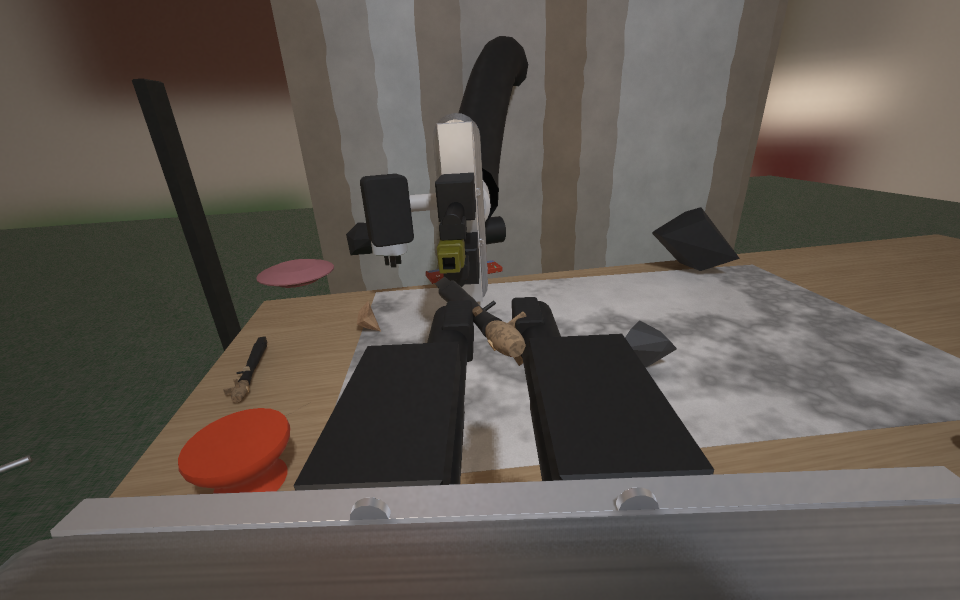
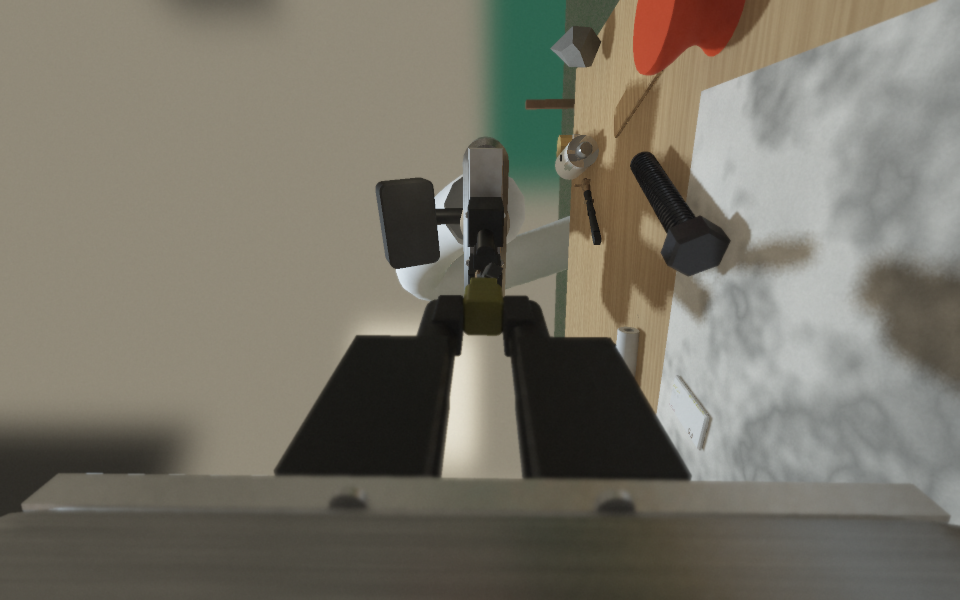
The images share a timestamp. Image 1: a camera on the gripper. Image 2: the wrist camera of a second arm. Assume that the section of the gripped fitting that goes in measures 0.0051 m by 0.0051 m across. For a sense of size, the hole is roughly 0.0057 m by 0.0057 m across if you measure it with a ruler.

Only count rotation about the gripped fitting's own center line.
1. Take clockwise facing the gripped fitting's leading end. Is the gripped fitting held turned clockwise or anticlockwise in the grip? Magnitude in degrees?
clockwise, 28 degrees
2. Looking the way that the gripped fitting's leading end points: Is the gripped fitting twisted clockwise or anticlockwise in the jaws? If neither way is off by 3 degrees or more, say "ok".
anticlockwise
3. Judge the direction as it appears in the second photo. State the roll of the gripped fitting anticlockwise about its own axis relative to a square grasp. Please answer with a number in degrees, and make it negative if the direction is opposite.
-28
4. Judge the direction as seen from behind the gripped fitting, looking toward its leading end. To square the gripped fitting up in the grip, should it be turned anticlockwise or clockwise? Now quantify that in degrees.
clockwise, 28 degrees
